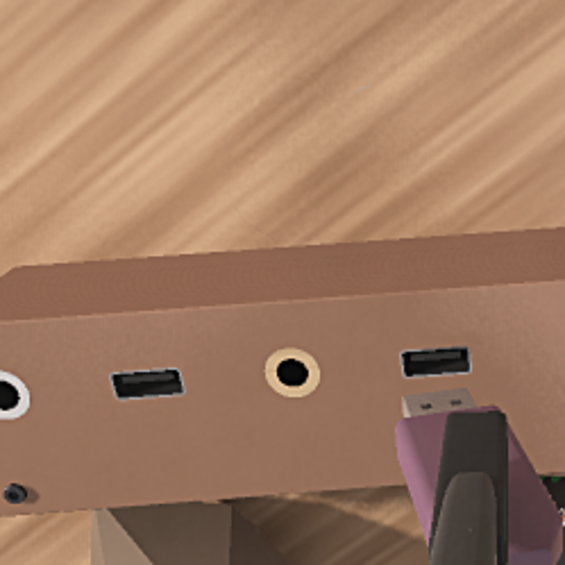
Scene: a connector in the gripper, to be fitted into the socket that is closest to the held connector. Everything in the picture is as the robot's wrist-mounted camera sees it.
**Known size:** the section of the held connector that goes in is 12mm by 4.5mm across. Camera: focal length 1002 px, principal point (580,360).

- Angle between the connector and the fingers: 15°
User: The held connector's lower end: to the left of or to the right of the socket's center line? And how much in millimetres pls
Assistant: 1 mm right
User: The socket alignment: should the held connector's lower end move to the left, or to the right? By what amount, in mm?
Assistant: 1 mm left
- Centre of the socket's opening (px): (436,362)
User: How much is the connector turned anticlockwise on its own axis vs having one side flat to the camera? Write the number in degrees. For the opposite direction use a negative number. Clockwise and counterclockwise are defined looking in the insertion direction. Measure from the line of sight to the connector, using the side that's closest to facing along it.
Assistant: -18
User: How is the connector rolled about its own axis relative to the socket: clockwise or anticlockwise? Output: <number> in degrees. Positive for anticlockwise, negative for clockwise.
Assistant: -4
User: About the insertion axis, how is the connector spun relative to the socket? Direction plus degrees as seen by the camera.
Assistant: CW 4°
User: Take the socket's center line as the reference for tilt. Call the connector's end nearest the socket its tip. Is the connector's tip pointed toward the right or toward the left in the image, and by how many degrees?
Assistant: Toward the left, 15°
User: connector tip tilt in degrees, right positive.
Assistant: -15
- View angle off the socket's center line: 25°
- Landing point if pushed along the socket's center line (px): (440,372)
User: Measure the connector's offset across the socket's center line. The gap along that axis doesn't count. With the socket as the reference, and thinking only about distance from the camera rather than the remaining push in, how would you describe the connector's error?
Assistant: Further from the camera than the target
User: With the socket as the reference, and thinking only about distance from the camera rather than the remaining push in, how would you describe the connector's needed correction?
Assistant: Closer to the camera
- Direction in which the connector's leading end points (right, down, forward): [-0.32, -0.40, 0.86]
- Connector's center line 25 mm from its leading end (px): (466,469)
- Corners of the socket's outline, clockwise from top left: (401,352), (467,347), (470,371), (404,376)
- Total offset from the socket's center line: 2 mm
